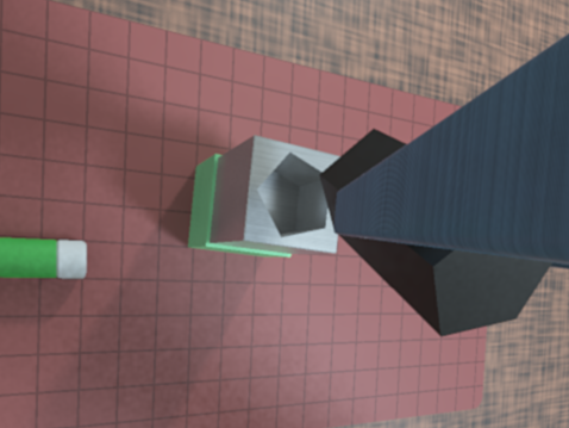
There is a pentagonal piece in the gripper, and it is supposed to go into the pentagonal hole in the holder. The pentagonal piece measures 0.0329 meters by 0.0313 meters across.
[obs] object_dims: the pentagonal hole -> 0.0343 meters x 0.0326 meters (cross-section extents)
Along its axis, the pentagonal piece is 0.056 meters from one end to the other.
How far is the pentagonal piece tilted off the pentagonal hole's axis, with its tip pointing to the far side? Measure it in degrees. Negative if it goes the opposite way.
12.0
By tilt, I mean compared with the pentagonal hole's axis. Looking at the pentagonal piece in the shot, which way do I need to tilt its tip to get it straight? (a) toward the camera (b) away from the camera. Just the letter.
a
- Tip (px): [367, 185]
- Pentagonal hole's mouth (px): [297, 197]
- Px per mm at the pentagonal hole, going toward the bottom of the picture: 2.5
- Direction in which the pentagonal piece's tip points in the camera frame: [-0.30, -0.51, 0.81]
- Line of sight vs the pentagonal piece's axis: 36.2°
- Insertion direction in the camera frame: [-0.41, -0.05, 0.91]
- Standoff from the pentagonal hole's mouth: 45 mm
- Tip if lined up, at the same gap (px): [367, 180]
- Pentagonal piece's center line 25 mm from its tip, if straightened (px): [427, 171]
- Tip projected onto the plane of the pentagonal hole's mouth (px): [297, 201]
